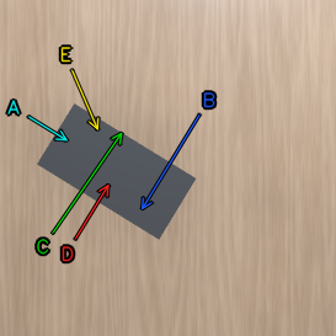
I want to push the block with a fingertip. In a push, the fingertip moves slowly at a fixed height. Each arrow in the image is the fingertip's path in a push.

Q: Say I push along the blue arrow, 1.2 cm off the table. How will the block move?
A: It slides, and turns clockwise by about 45° (seen from above).
